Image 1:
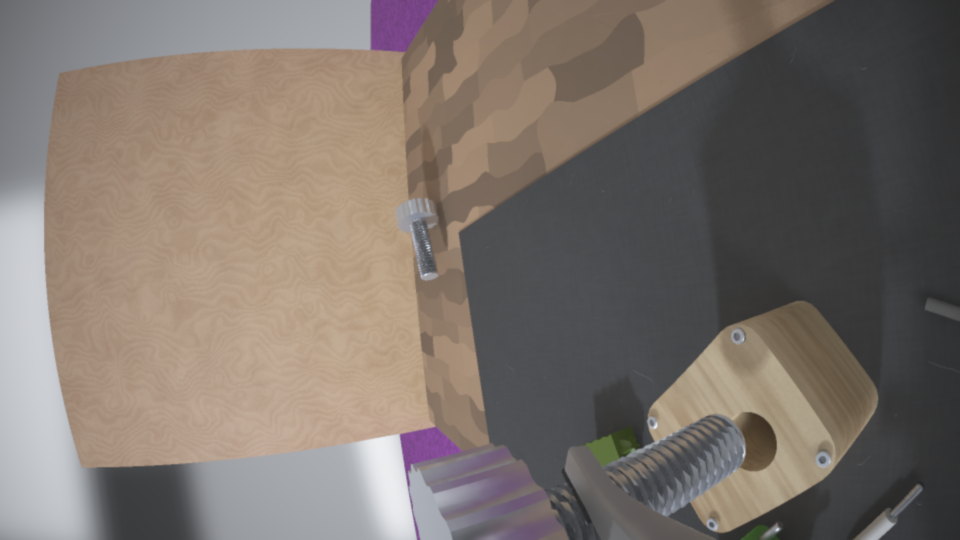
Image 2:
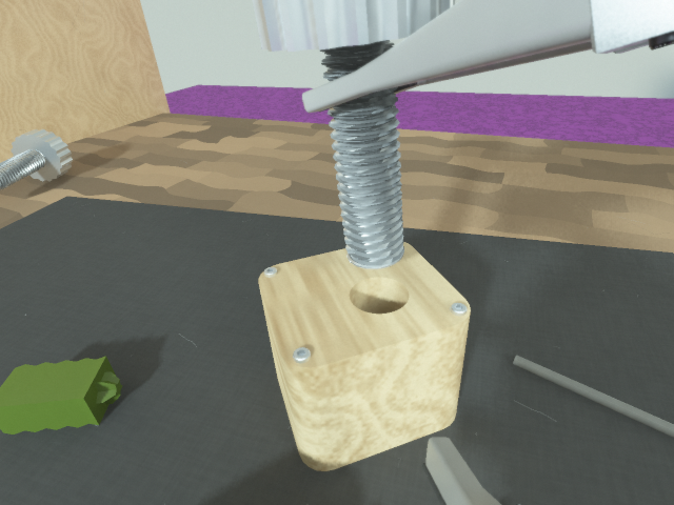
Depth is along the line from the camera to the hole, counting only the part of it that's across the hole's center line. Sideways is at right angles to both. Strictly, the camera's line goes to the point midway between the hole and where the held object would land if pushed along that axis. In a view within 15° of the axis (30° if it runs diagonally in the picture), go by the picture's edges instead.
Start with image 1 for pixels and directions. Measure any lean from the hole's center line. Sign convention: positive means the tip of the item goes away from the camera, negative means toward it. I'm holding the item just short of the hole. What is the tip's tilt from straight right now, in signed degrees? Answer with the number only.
-4

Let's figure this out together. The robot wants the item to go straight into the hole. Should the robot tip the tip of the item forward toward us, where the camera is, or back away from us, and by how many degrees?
Back away from us, 4 degrees.

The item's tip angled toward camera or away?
toward

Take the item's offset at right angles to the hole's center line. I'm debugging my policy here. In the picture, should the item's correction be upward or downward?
Downward
